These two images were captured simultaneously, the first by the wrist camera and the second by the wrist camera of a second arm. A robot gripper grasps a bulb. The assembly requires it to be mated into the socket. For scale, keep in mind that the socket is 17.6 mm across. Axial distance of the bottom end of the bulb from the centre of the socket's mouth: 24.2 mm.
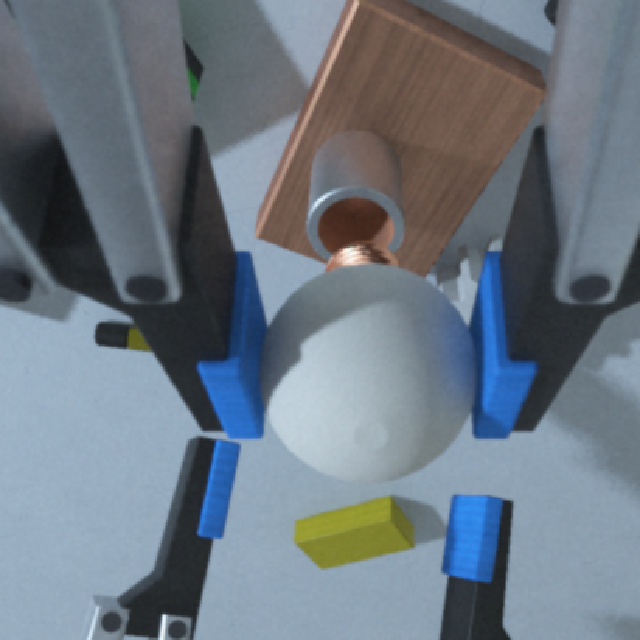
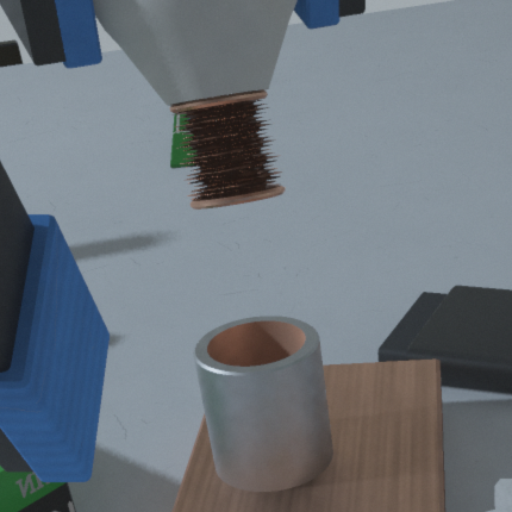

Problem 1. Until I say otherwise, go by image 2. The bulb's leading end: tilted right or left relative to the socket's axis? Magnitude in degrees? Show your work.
Leading end at (238, 201)
30 mm back along its center line: (201, 13)
If it were straight, that would be at (209, 14)
The difference has a component of 8.1 px left
At about 6.36 px/mm, that's 8.1 / 6.36 = 1.3 mm
Its rear end leans asin(1.3 / 30) = 2° that way, so its leading end points right
Answer: 2° right
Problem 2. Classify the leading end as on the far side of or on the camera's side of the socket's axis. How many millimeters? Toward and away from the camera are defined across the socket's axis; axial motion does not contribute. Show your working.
Image 2: leading end at (238, 201), socket at (256, 342)
Image 1: leading end at (364, 279), socket at (355, 230)
Let g be the gap along the axis, d the offset away from image 2's camera, and s the offset to the right in image 2
s ≈ 0.7 mm
In image 2 it looks 24.2 mm out along the axis: 0.9 g + 0.44 d = 24.2
In image 1 it looks 9.6 mm out along the axis: 0.58 g - 0.8 d + 0.17 s = 9.6
Solving: g = 24.1 mm, d = 5.6 mm
Answer: 5.6 mm to the far side
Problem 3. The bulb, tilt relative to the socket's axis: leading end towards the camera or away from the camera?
towards
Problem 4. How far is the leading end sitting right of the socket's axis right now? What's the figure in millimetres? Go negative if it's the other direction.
0.7
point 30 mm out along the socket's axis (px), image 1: (354, 317)
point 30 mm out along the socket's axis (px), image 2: (230, 178)
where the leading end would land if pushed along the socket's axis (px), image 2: (258, 328)
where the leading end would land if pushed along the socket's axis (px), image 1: (364, 210)
